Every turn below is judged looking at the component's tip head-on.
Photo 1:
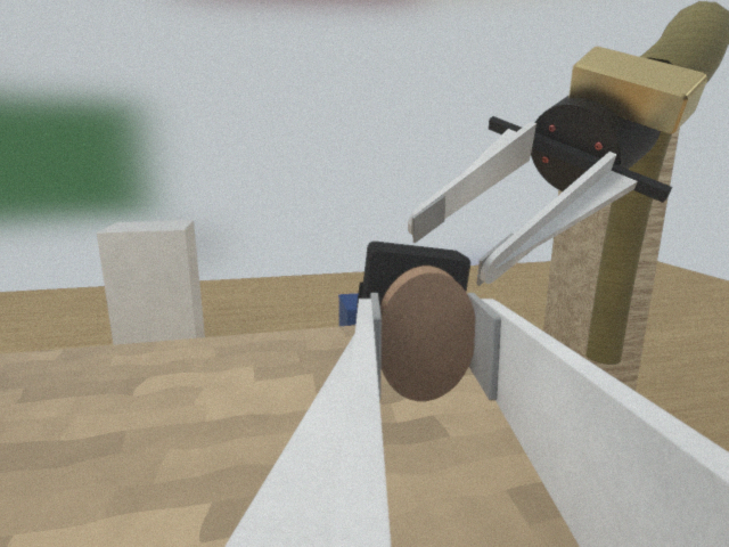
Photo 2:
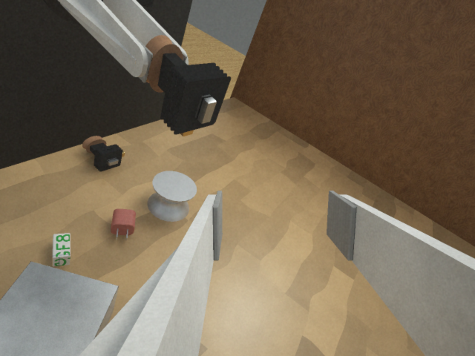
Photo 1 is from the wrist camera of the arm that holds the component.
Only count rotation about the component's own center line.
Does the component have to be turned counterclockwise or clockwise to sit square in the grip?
Clockwise
